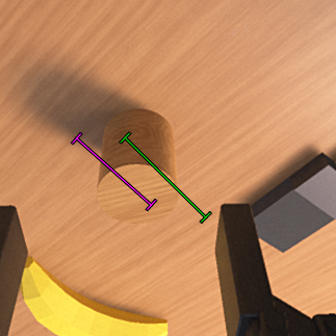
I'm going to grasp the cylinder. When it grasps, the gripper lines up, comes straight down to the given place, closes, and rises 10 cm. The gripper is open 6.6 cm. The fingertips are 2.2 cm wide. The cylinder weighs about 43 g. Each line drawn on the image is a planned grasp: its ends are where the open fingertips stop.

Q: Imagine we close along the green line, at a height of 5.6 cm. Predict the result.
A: The fingers miss it, and close on air.
